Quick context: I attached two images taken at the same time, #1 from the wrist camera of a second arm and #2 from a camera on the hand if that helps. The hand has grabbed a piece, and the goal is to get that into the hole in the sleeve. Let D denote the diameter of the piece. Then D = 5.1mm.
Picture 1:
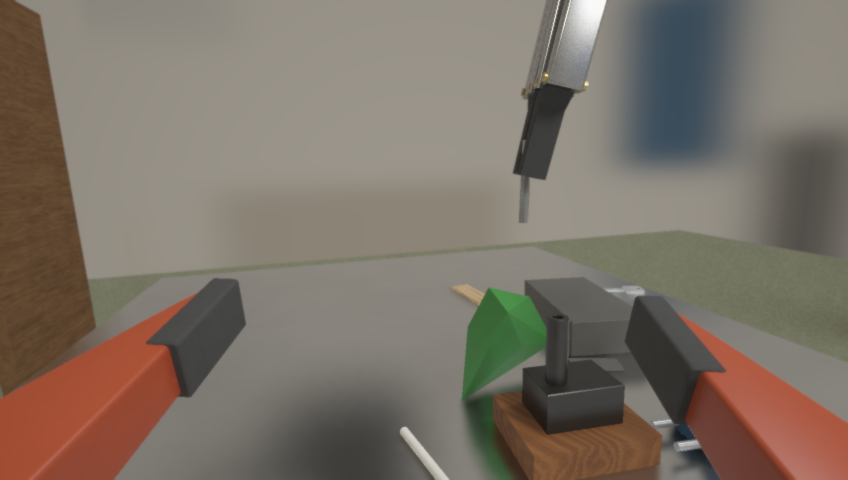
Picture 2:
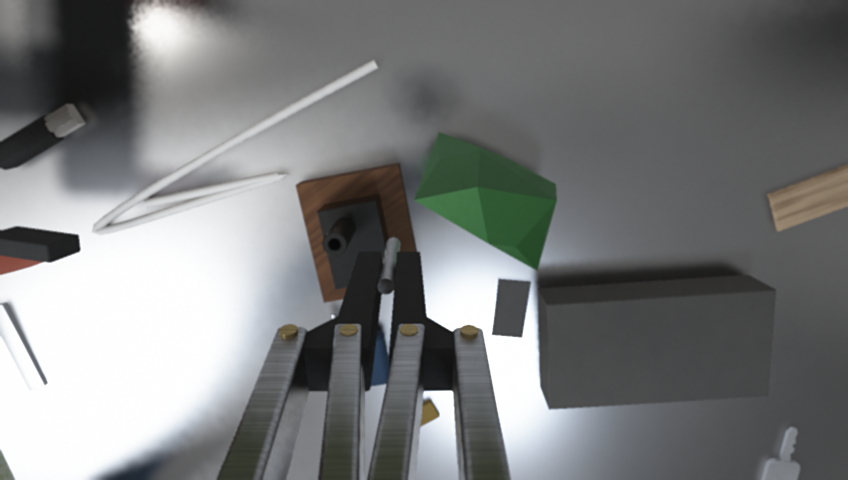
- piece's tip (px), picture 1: (523, 222)
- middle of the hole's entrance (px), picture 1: (557, 316)
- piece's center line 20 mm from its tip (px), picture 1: (525, 186)
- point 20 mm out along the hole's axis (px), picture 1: (558, 278)
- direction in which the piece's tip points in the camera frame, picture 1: [-0.01, 0.98, 0.18]
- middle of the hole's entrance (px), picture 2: (334, 244)
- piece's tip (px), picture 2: (393, 244)
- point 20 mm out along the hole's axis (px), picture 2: (327, 256)
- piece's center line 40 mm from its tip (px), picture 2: (386, 281)
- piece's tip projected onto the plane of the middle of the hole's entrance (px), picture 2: (398, 219)
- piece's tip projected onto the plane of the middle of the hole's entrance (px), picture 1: (522, 299)
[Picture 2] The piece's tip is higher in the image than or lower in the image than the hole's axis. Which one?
higher
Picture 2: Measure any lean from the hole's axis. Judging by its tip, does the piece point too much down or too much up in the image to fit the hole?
up
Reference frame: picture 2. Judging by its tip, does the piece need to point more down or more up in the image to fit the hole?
down
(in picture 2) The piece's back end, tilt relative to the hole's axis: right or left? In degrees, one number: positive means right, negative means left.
0
